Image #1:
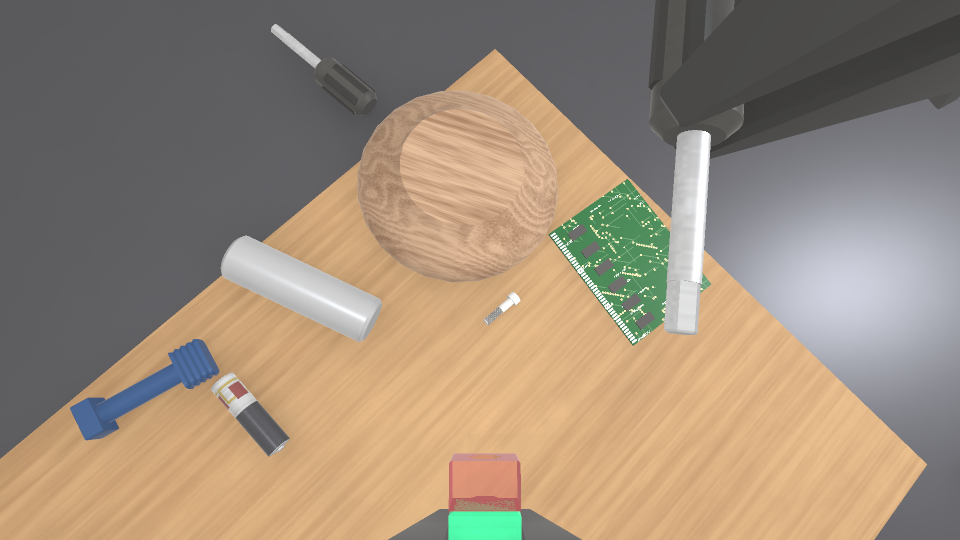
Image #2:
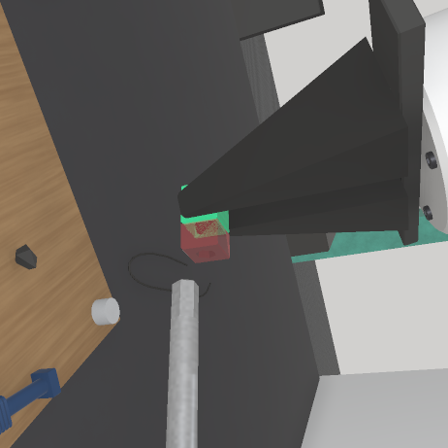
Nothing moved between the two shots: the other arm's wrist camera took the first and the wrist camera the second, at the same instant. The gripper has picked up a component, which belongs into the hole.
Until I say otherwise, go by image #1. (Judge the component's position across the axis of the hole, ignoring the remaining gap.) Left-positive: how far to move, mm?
39.3 mm

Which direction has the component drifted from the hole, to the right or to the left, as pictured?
It has drifted to the right.

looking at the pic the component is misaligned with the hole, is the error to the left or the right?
to the right

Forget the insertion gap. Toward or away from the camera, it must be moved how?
Away from the camera

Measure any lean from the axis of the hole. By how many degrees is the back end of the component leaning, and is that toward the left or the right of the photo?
7°, toward the right.

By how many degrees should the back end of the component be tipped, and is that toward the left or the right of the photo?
7°, toward the left.

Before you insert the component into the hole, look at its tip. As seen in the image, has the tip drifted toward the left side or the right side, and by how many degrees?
The left side, 7 degrees
